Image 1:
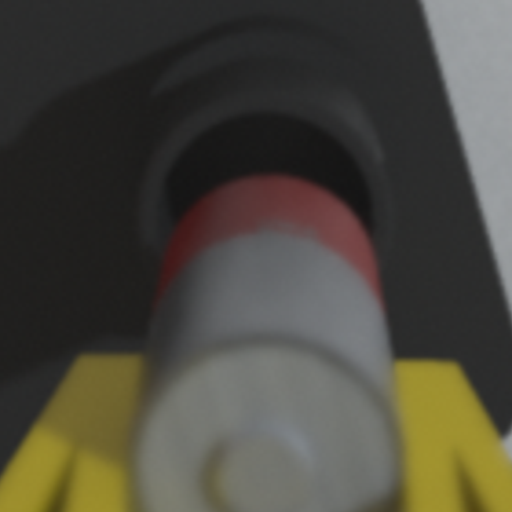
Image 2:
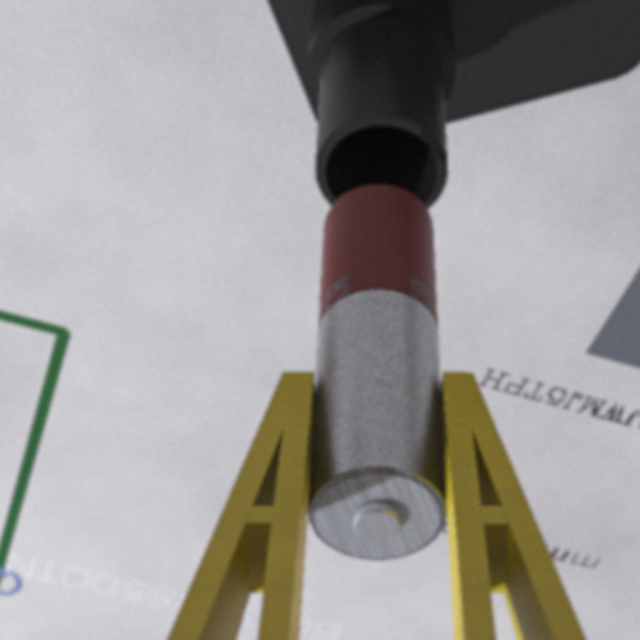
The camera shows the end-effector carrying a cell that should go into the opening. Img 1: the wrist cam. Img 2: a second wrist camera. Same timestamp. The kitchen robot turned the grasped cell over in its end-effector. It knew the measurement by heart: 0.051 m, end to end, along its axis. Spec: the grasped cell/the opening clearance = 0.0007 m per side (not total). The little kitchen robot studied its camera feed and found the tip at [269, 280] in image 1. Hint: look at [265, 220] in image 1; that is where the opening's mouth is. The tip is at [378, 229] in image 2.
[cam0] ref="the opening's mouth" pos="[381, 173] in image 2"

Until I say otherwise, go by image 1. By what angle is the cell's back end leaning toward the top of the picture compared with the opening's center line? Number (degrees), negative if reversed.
-1
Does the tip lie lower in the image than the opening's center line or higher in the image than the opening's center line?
lower
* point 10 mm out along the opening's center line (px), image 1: [264, 242]
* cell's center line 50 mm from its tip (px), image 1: [266, 471]
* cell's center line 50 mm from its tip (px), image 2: [377, 517]
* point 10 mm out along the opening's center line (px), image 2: [381, 217]
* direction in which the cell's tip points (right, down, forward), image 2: [0.00, -0.68, 0.73]
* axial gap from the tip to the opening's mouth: 15.1 mm
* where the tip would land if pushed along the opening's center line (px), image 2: [378, 162]
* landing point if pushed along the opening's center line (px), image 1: [270, 244]
